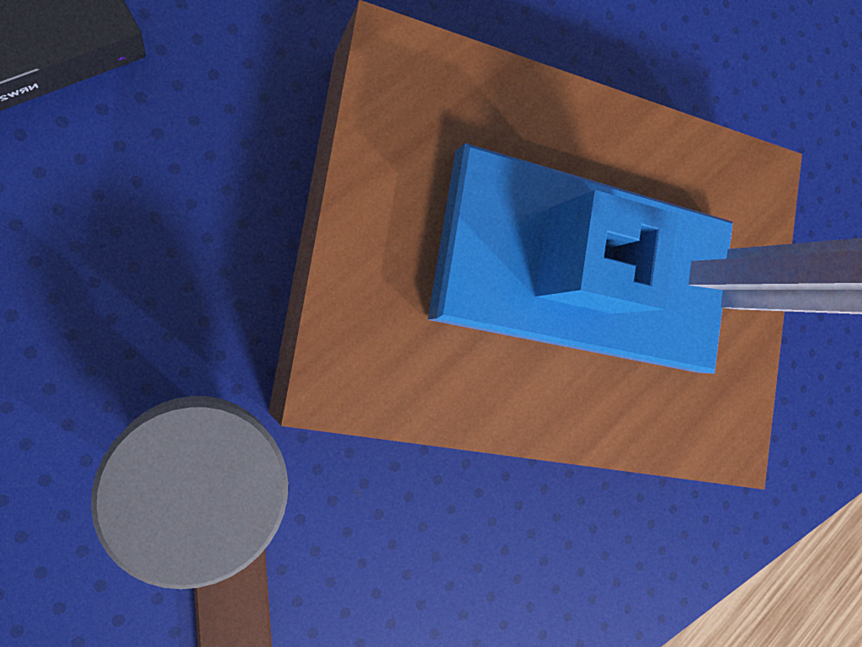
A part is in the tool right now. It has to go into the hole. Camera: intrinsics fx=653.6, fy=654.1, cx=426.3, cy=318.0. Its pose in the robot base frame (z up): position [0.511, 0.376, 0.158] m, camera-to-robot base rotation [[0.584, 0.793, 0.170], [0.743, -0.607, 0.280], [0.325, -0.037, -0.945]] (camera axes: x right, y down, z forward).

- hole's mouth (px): (630, 250)
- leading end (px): (714, 276)
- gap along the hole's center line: 13.3 mm
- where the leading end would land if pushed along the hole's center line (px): (664, 283)
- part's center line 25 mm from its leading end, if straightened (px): (844, 259)

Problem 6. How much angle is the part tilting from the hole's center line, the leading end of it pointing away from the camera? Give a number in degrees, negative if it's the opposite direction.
3

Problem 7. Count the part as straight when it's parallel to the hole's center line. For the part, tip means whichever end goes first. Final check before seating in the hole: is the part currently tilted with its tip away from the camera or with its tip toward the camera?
It is tilted with its tip 3° away from the camera.

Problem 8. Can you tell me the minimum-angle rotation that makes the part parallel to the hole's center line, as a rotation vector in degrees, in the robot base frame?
[-5, -2, 0]

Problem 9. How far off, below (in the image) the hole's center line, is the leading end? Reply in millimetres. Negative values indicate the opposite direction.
7.4

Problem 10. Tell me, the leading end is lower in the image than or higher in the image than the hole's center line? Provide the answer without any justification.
lower

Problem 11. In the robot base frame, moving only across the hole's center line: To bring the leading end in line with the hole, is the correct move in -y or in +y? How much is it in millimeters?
-y, 2.3 mm

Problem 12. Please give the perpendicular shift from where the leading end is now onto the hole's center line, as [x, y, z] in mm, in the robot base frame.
[-9.6, -2.3, 0.0]

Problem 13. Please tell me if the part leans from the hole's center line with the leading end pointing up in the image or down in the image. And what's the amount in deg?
up, 4°

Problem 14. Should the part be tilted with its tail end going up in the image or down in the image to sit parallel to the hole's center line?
up

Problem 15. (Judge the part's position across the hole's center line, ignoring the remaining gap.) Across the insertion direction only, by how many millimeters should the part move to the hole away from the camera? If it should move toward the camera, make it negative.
-6.5 mm

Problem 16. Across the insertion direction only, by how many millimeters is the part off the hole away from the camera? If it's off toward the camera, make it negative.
+6.5 mm

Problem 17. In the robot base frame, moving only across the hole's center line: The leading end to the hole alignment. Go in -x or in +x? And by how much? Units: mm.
-x, 9.6 mm

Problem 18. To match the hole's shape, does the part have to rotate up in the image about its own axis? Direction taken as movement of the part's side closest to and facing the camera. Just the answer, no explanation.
yes

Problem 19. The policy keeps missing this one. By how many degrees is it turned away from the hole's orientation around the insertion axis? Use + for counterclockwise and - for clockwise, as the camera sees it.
4°
